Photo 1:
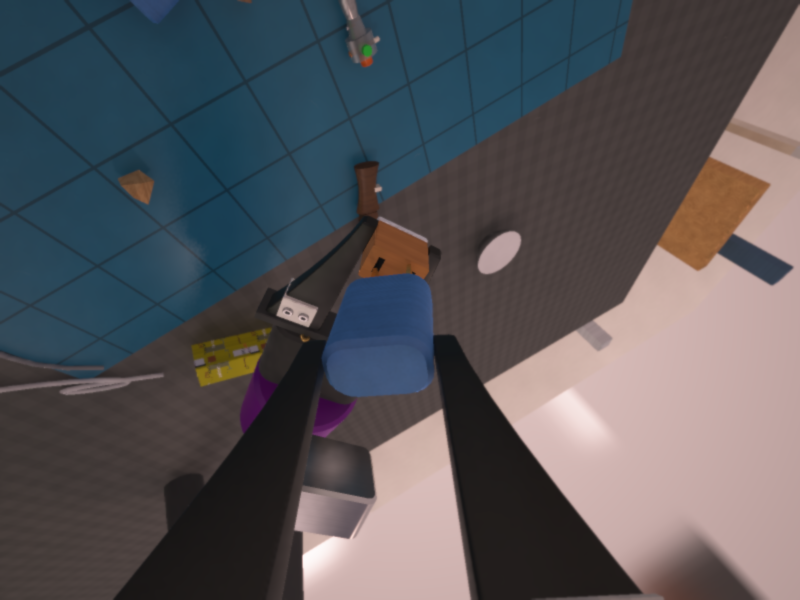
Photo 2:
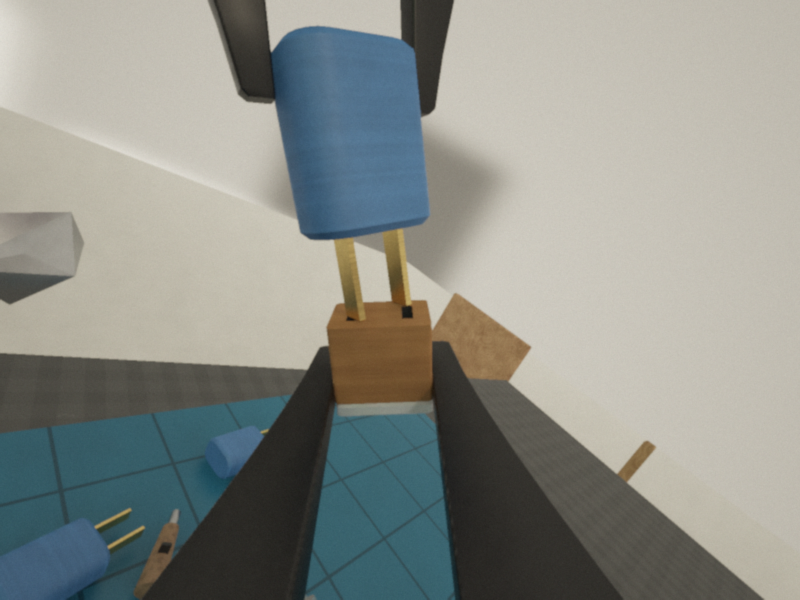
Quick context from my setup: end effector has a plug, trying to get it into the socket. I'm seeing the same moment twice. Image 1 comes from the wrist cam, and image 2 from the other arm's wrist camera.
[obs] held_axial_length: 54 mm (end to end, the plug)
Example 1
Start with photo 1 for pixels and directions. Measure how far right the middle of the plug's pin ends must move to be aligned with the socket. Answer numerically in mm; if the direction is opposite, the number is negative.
0
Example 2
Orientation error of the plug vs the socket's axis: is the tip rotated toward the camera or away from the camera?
away
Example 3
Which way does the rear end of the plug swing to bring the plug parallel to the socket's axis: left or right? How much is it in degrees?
right, 2°
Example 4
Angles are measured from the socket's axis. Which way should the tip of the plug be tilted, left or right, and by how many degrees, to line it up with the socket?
Left, 2 degrees
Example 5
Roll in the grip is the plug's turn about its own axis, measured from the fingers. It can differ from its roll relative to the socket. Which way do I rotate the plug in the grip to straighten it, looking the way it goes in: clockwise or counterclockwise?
clockwise
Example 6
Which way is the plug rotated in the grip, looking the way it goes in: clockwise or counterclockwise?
counterclockwise
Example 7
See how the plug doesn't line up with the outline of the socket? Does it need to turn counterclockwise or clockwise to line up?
clockwise
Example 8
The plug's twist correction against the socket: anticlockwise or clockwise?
The twist correction is clockwise.
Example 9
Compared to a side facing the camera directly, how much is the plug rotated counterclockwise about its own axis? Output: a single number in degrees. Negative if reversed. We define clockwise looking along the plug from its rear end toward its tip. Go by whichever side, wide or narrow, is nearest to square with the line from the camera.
17
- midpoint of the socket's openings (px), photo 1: (393, 272)
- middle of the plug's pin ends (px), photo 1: (393, 273)
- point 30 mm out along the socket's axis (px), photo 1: (389, 326)
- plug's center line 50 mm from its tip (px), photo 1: (378, 362)
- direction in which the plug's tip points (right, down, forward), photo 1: [0.06, -0.52, 0.85]
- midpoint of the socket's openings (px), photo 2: (380, 313)
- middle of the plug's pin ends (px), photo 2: (379, 311)
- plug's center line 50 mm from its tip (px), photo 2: (345, 71)
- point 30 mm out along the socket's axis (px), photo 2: (371, 179)
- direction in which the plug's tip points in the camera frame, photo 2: [0.12, 0.95, 0.27]
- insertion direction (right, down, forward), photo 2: [0.04, 0.93, 0.36]
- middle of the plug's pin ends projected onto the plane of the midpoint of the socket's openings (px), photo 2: (379, 313)
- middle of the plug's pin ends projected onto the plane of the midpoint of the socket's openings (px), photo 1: (393, 272)
